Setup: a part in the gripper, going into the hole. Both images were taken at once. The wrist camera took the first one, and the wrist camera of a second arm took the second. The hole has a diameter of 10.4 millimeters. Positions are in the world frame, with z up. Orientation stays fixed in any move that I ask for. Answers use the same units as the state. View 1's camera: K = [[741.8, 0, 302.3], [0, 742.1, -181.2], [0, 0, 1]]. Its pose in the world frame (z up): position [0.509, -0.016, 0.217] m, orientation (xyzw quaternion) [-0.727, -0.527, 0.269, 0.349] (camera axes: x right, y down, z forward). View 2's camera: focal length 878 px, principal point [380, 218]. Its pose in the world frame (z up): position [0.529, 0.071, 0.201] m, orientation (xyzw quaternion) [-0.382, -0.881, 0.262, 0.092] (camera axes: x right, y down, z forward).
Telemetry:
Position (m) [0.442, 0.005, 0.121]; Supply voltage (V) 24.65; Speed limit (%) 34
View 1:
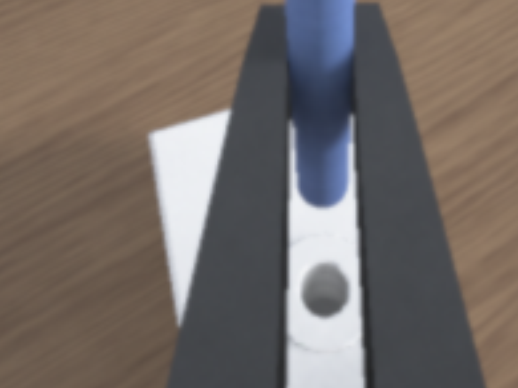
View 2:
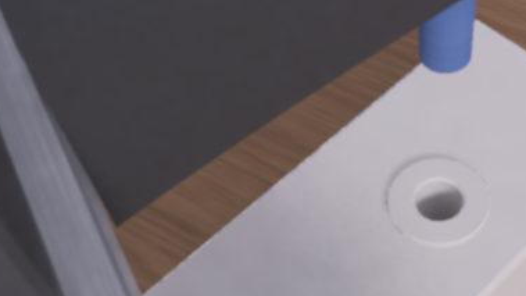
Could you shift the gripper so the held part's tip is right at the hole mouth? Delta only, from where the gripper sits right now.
[0.000, 0.000, -0.044]
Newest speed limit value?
34%
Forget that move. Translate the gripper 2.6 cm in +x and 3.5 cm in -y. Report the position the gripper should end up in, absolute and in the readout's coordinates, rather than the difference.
[0.468, -0.030, 0.121]
